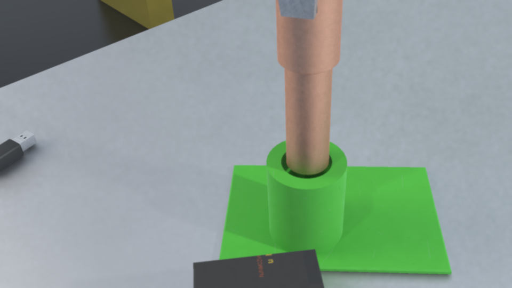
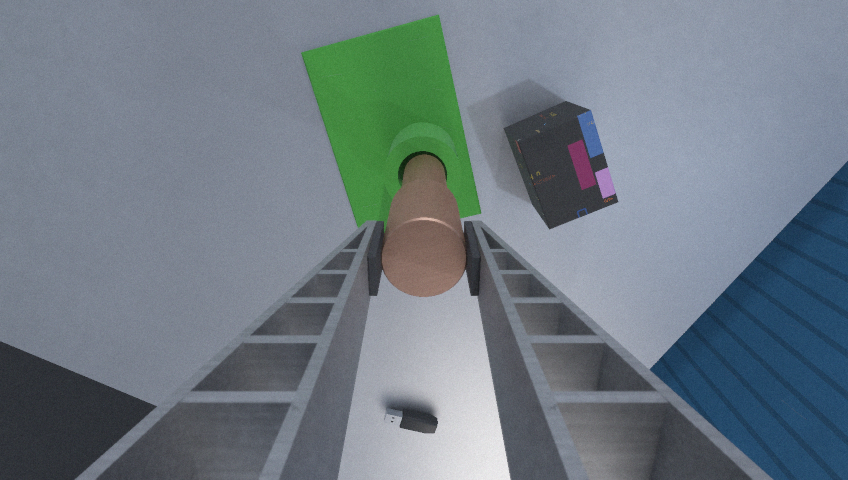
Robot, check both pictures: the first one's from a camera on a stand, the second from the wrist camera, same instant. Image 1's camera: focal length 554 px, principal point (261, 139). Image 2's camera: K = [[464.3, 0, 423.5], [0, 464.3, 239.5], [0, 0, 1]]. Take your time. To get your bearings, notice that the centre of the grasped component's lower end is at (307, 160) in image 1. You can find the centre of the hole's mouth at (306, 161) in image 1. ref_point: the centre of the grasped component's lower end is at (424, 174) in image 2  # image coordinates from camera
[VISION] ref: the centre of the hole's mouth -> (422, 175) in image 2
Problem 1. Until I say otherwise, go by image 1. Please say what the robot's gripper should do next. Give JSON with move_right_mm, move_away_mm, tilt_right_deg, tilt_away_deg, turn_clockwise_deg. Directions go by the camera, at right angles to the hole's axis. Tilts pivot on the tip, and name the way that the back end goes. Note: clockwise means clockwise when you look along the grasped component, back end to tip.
{"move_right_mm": -0.5, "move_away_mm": 1.0, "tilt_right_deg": 0, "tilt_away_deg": 0, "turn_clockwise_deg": 0}
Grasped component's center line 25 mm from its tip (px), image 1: (307, 117)
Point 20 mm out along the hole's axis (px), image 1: (306, 127)
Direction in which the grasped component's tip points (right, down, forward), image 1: [0.04, 0.79, 0.62]
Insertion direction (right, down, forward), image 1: [0.04, 0.78, 0.62]
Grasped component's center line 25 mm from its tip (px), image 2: (424, 189)
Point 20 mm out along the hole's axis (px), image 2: (422, 186)
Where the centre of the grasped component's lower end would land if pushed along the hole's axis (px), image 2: (424, 174)
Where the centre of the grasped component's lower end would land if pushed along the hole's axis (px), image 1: (307, 162)
